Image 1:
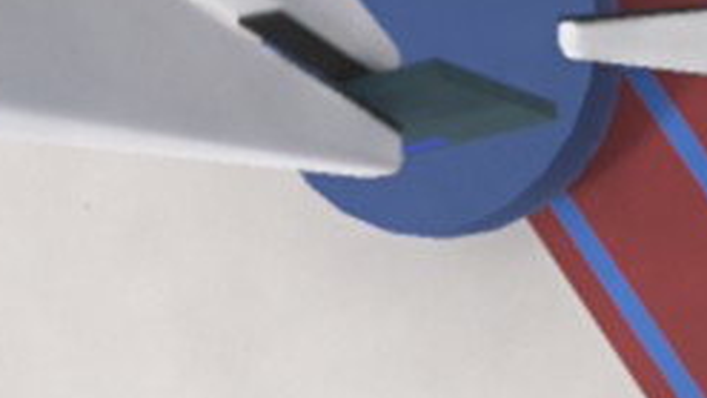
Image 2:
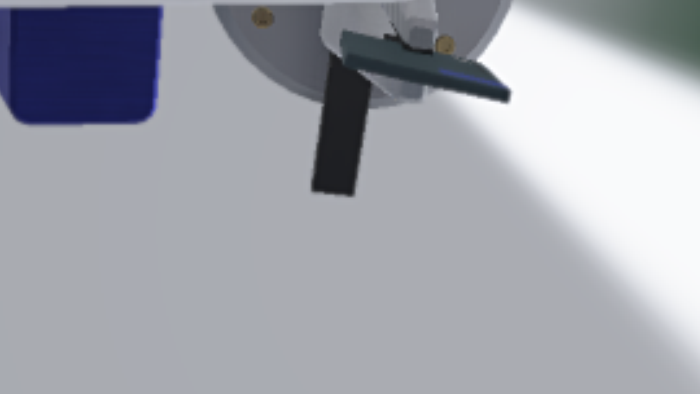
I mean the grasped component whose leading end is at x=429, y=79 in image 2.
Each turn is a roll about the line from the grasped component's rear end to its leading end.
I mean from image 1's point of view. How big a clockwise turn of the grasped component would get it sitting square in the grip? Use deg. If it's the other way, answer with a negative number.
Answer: 4
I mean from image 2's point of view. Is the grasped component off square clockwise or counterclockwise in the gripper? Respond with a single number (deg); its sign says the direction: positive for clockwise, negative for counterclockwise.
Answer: 4
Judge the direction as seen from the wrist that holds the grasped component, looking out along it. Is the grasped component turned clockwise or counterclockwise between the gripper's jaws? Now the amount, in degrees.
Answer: counterclockwise, 4°
